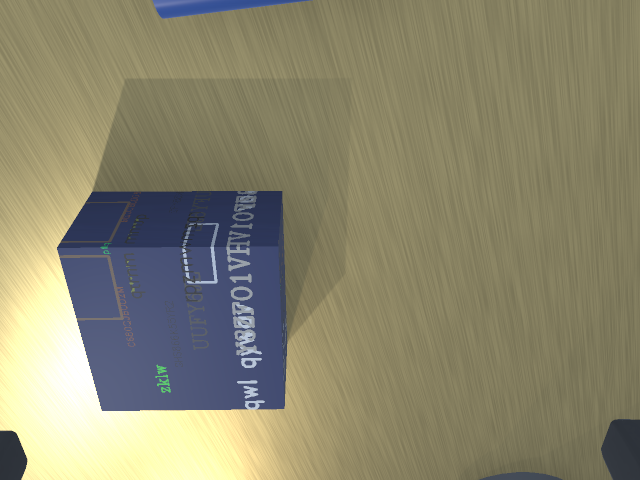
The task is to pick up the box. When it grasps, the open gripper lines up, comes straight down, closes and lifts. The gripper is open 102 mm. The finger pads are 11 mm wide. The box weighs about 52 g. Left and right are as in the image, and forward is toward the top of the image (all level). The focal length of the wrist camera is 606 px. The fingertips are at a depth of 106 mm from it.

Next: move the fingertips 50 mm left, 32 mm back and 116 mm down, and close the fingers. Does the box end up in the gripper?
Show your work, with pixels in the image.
Open fingertips: (34, 240) and (315, 236)
Their height above the table: 16 mm
Way in: clear.
The fingers overlap it by 22 mm from their tips.
Width at the pads: 70 mm
Once gripped, the pads press on it head-on.
Weight: about 52 g
Center of mass: (190, 302), 27 mm horizontally from the middle of where it's gripped
The pads can hold that.
Answer: Yes.
